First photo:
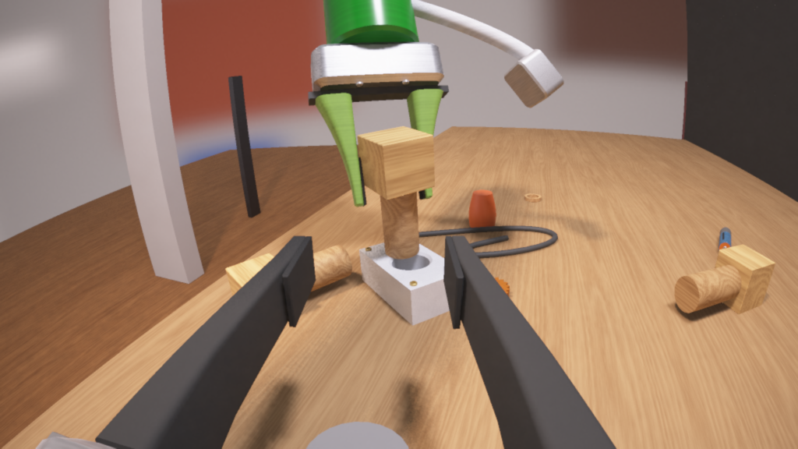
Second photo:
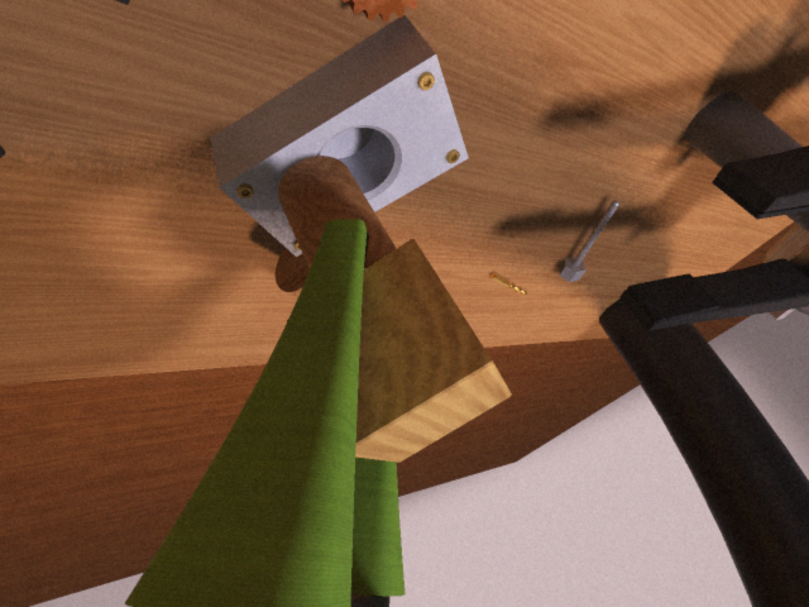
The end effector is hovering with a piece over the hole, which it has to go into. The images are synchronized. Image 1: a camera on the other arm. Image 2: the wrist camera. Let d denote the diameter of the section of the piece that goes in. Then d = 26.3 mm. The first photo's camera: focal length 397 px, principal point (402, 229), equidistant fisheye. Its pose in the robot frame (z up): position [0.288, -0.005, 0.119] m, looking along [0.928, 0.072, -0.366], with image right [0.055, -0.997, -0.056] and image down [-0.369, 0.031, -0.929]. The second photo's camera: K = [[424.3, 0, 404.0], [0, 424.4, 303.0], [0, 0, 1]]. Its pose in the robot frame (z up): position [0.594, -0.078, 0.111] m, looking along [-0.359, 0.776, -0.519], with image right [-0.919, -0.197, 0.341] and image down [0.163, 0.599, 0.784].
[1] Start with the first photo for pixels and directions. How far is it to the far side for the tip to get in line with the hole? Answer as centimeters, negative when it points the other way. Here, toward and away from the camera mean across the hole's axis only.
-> -1.55
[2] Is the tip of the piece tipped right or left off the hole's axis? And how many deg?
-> 0°
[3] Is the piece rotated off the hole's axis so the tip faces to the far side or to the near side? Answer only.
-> far side
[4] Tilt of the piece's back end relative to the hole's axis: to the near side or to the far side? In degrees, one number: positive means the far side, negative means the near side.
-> -6
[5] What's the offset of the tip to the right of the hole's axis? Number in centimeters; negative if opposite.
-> -0.57
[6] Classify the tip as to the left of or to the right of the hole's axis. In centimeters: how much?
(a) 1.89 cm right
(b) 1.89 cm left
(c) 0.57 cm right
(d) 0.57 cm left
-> d
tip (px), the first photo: (402, 250)
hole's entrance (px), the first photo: (410, 260)
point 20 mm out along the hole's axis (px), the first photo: (409, 234)
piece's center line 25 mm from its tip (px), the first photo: (400, 220)
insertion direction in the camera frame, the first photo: [0.06, 0.93, 0.37]
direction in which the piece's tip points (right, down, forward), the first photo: [0.06, 0.89, 0.46]
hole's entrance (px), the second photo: (358, 167)
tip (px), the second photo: (316, 189)
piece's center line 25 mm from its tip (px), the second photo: (342, 239)
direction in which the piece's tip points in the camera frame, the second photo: [-0.43, -0.76, 0.48]
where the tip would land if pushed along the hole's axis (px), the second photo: (315, 186)
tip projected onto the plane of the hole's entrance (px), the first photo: (402, 251)
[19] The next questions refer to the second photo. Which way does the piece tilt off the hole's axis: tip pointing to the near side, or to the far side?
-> near side
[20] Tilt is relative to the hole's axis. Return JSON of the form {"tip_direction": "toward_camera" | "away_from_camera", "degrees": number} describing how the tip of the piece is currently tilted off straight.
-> {"tip_direction": "toward_camera", "degrees": 2}
